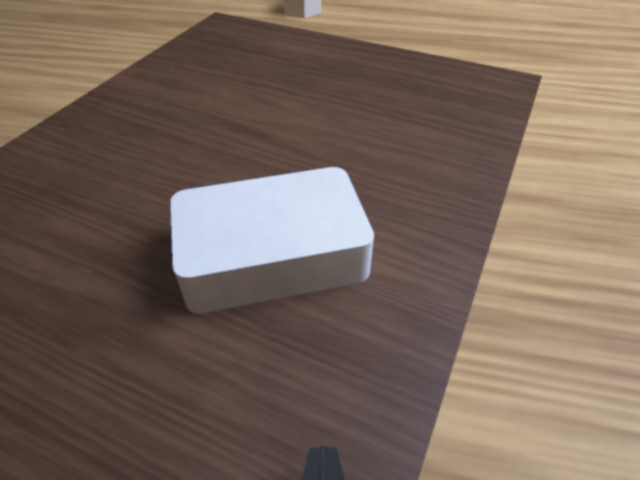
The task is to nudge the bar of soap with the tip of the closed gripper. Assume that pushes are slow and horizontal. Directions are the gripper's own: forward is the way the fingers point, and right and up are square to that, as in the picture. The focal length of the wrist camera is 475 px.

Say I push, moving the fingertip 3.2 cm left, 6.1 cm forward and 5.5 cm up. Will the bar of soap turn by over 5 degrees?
Yes

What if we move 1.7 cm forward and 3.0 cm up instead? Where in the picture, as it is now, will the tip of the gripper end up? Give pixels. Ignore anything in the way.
(323, 355)
